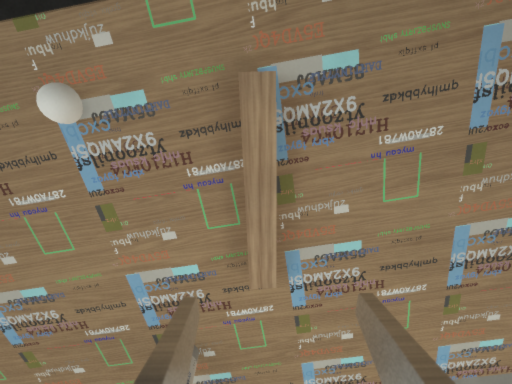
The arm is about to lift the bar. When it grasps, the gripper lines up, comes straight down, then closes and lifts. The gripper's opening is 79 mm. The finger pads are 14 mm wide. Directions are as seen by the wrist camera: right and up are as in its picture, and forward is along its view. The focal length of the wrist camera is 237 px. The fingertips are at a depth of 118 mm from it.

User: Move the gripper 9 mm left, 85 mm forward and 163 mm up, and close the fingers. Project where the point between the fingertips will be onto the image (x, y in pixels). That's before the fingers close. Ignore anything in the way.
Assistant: [258, 66]

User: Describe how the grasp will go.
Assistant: It's held firmly, and lifts cleanly.

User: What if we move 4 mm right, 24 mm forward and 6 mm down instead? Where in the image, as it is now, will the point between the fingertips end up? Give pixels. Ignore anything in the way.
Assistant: [281, 295]

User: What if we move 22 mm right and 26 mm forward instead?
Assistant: [309, 284]

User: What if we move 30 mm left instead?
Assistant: [216, 304]

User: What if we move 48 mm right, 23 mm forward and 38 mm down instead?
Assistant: [355, 349]

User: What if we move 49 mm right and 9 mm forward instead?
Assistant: [367, 296]

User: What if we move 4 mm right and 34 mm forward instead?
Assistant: [279, 279]

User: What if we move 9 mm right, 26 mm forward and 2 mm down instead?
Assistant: [288, 288]

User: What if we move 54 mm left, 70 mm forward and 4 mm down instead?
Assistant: [201, 268]
